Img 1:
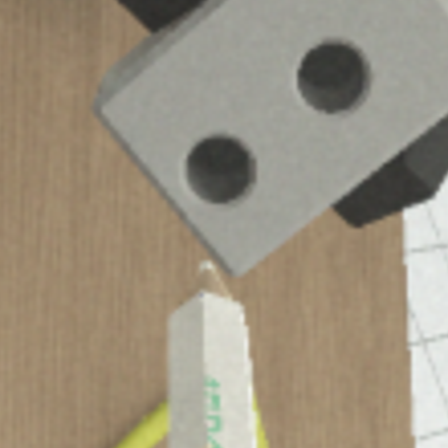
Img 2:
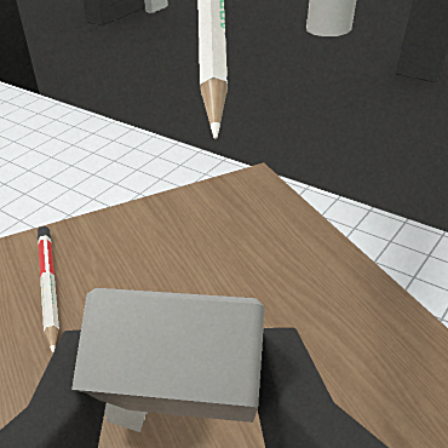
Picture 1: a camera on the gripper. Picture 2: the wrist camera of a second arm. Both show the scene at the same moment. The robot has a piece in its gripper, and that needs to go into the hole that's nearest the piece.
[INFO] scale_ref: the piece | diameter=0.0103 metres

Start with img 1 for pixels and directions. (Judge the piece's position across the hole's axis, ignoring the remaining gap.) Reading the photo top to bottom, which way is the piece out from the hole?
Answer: Toward the top
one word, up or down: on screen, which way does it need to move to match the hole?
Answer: down
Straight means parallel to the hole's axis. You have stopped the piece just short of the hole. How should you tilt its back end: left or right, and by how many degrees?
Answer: Left, 2°
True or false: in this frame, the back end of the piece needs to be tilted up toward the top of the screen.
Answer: True
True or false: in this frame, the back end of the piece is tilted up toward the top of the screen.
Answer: False
